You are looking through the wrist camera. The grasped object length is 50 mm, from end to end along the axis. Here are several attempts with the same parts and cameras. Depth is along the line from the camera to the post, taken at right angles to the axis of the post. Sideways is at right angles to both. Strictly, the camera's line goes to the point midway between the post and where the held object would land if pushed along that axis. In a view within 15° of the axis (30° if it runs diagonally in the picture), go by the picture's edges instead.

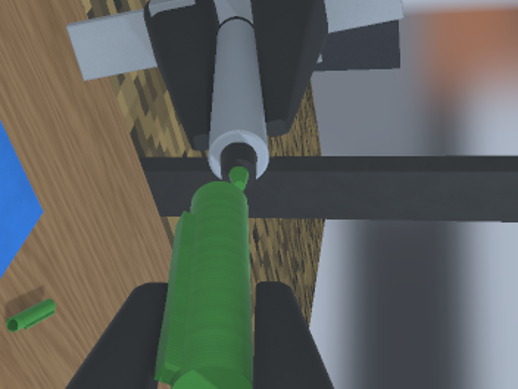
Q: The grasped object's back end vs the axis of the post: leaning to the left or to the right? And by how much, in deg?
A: 0°
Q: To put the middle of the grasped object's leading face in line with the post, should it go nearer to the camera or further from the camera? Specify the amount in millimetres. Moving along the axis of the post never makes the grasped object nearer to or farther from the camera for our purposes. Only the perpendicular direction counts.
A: 0.0 mm
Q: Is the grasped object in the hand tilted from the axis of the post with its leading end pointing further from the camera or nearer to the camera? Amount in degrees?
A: 0°
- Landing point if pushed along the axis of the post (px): (220, 186)

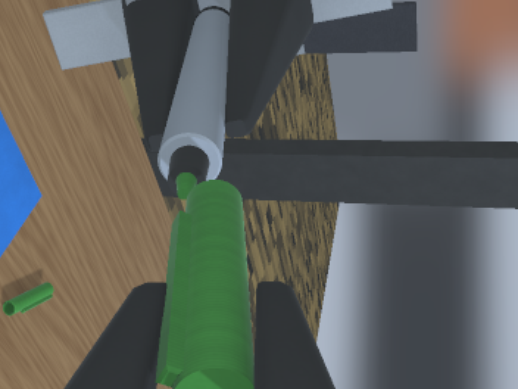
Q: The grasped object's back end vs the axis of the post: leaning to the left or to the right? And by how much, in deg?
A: 3° right
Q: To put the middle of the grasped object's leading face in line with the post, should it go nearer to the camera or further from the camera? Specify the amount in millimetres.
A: 0.9 mm nearer
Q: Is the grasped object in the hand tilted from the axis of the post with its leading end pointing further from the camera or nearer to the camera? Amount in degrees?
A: 1° further
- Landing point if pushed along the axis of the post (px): (214, 202)

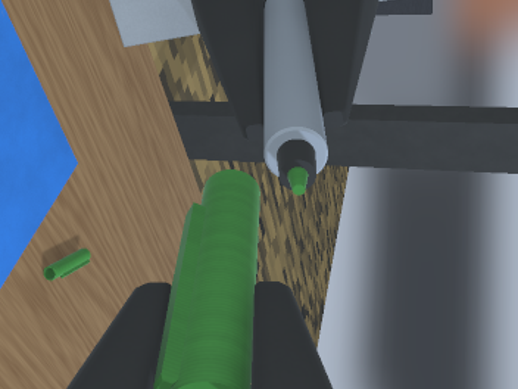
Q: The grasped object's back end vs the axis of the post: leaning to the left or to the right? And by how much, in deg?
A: 1° left
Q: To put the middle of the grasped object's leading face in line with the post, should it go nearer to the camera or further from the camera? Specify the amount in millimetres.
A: 0.2 mm further
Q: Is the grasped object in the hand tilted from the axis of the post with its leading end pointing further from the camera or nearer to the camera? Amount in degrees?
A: 1° nearer
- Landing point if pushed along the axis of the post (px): (232, 189)

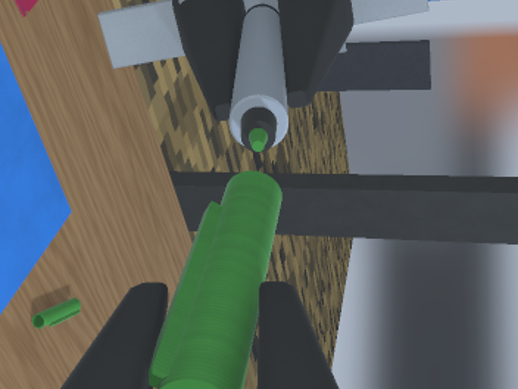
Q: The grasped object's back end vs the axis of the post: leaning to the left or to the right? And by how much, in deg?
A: 8° left
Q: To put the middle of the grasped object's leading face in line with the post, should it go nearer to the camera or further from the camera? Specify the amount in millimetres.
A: 4.1 mm nearer
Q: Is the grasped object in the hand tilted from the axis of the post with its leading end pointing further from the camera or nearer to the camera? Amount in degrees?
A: 8° nearer
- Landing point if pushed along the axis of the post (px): (255, 163)

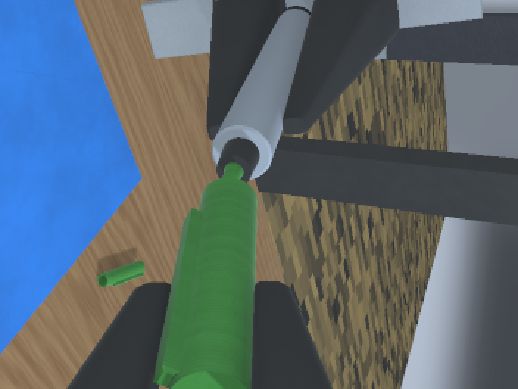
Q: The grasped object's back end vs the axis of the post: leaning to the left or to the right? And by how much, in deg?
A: 9° right
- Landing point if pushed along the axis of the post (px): (235, 185)

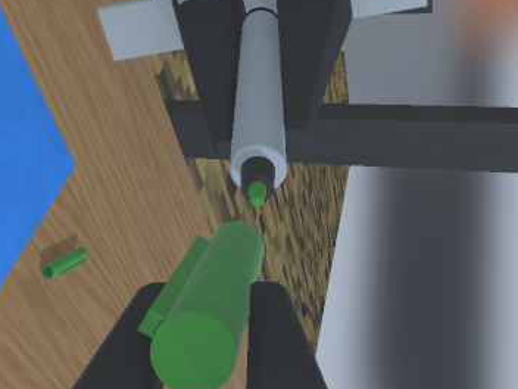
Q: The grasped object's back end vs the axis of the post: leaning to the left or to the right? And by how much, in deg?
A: 5° left
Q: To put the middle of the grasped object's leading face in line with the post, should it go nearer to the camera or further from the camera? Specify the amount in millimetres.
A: 0.7 mm further
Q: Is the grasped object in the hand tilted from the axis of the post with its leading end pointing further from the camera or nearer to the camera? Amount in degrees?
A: 24° further
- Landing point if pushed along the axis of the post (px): (239, 199)

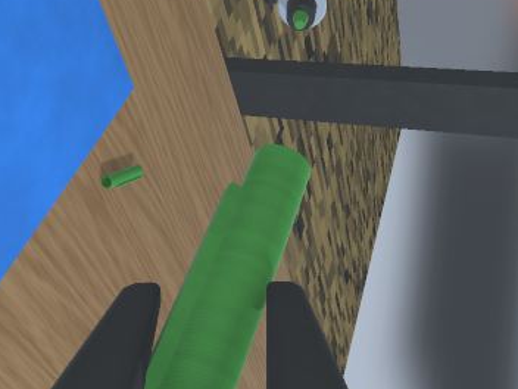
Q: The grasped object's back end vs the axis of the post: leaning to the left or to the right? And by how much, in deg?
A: 12° left
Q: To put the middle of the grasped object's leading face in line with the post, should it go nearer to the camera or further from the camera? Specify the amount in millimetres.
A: 2.5 mm nearer
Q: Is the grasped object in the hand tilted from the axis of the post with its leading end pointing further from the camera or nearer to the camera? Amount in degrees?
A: 17° nearer
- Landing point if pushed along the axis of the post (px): (297, 33)

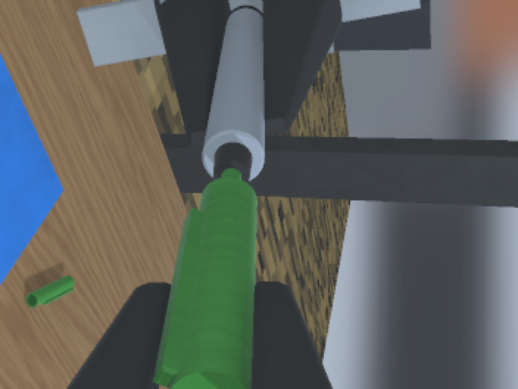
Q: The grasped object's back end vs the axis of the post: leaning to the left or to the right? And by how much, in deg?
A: 0°
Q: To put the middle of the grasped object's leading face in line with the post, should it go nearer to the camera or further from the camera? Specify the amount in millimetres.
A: 0.0 mm
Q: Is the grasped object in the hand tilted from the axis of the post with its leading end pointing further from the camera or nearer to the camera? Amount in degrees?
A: 0°
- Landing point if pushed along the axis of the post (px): (230, 189)
